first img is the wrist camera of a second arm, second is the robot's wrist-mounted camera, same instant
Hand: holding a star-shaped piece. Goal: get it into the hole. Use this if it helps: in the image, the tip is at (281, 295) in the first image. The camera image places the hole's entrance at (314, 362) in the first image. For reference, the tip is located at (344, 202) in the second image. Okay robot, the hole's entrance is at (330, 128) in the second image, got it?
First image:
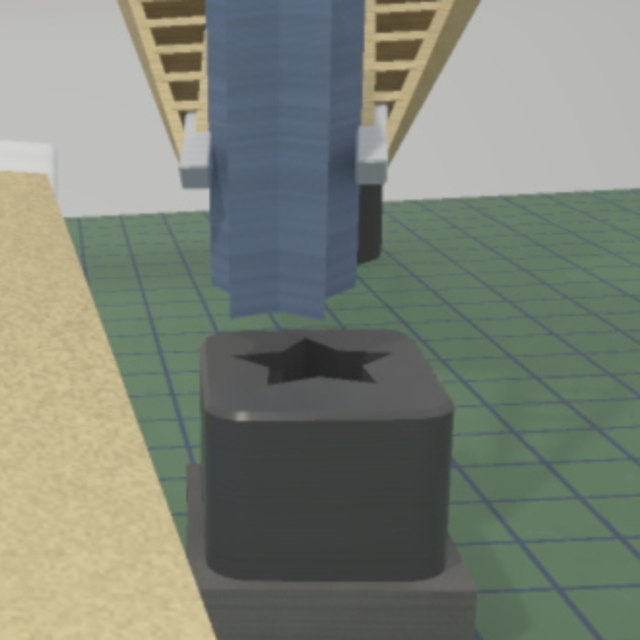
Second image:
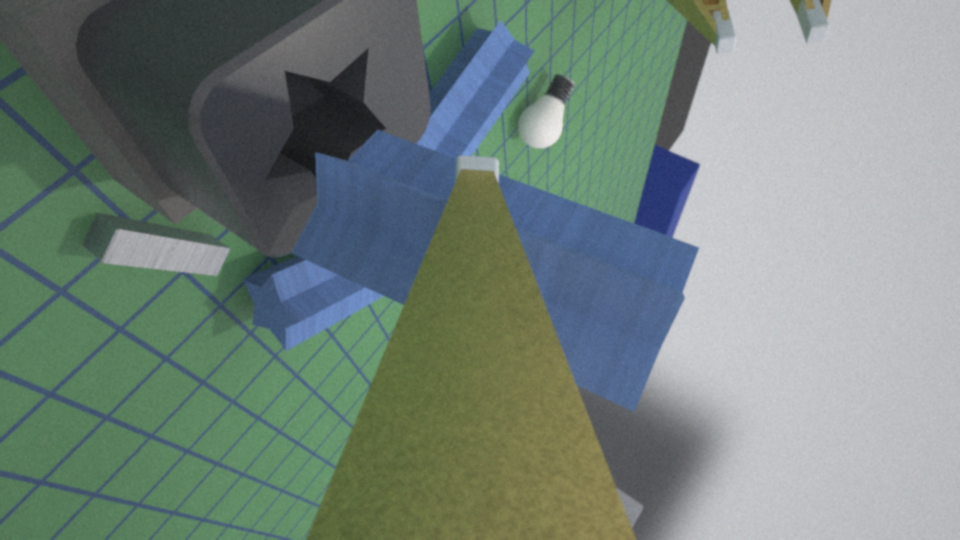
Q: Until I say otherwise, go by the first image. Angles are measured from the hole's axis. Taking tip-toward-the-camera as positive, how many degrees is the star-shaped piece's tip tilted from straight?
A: -8.7 degrees
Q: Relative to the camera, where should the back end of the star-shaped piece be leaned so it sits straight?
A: Away from the camera
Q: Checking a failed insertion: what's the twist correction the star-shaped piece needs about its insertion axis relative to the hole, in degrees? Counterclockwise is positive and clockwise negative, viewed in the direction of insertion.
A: 8.3°
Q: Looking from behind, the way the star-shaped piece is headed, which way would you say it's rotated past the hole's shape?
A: Clockwise.
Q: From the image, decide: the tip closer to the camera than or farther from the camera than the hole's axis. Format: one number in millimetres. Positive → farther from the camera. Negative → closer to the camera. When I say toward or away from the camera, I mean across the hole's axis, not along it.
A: 12
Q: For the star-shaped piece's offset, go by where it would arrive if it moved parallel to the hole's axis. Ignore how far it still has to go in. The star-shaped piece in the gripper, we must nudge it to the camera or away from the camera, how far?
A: To the camera, 12 mm.
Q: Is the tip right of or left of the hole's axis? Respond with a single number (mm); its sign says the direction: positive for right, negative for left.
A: -8
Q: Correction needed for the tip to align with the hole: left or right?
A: Right
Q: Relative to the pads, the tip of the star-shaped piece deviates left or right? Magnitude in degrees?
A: 1.4 degrees left
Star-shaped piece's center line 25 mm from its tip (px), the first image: (281, 203)
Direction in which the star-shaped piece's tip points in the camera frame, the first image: [0.09, 0.89, 0.44]
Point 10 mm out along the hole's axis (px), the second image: (359, 143)
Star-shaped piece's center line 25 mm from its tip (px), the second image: (432, 239)
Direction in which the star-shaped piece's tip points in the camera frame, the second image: [-0.89, -0.37, 0.28]
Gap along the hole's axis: 15 mm
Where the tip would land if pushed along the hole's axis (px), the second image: (303, 177)
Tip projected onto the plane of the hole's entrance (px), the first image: (280, 348)
